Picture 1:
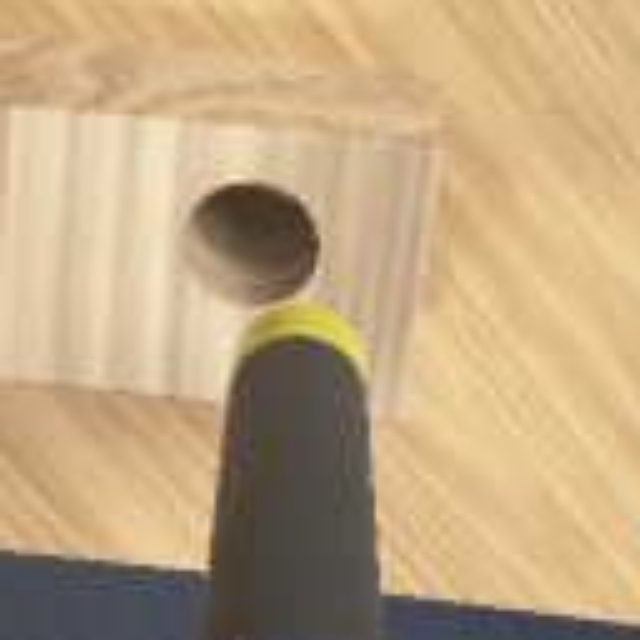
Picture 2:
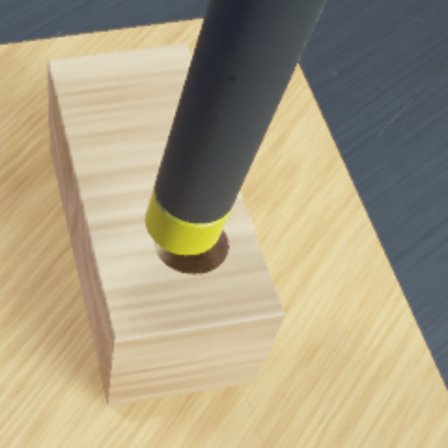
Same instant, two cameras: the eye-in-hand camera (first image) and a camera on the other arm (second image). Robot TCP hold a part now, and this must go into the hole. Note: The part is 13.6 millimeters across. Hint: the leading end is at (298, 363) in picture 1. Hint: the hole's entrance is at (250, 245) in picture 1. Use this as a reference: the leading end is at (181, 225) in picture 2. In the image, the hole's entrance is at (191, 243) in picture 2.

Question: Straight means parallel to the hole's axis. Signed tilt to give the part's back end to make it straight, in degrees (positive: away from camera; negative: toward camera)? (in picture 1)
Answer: +5°
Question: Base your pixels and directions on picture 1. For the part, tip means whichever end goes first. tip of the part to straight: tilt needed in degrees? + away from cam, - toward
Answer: -5°
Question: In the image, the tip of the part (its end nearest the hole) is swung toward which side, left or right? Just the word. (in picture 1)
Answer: left
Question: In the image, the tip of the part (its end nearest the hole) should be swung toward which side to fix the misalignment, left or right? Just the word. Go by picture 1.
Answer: right
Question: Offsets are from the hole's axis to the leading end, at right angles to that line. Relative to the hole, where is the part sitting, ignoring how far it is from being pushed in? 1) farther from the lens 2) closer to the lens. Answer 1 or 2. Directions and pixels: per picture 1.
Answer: 1
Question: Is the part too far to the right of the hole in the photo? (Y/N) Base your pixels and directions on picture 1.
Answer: Y
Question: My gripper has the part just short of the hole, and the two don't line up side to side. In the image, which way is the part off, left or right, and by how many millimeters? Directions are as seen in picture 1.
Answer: Right, 8 mm
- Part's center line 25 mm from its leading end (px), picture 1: (295, 458)
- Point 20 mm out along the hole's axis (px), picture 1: (231, 315)
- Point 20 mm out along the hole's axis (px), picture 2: (206, 178)
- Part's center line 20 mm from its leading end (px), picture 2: (208, 153)
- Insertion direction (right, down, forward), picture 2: [0.02, 0.50, 0.87]
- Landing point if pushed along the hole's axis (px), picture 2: (171, 277)
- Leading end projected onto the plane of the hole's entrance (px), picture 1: (309, 302)
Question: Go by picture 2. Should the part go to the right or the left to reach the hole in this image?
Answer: The right
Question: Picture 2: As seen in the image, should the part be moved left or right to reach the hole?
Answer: Right
